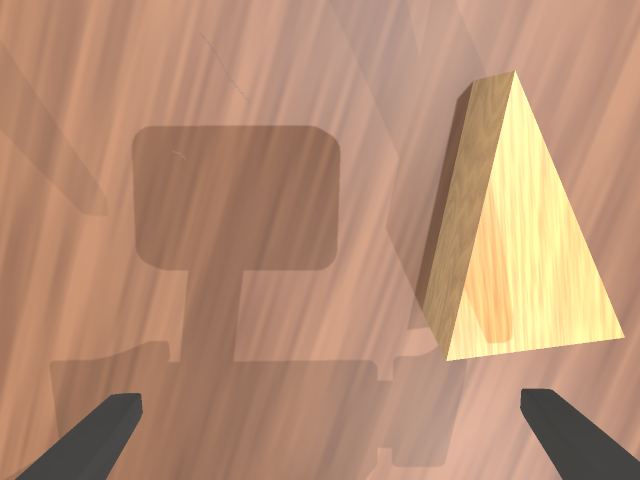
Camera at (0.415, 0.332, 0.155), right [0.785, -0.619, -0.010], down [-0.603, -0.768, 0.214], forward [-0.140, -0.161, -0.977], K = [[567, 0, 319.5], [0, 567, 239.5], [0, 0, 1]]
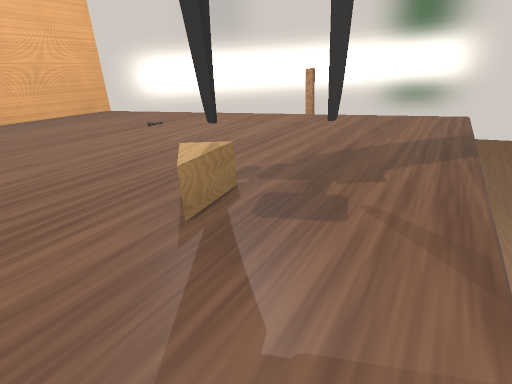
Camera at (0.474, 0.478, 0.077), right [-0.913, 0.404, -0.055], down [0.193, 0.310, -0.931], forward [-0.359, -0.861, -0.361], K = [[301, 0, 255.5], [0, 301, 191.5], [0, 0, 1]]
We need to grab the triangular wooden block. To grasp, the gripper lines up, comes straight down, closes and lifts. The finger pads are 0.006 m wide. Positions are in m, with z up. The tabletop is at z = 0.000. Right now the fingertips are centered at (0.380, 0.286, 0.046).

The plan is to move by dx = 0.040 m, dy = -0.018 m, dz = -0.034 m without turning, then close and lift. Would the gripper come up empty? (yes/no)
no

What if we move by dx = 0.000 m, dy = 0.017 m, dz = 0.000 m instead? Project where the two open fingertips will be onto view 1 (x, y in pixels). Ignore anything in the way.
(86, 343) and (473, 338)

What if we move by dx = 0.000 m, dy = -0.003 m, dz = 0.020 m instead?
(118, 474) and (570, 469)

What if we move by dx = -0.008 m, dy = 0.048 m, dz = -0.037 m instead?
(42, 217) and (344, 212)

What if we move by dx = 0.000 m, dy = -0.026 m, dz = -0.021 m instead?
(237, 436) and (550, 433)

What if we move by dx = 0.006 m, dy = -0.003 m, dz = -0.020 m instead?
(196, 357) and (521, 353)
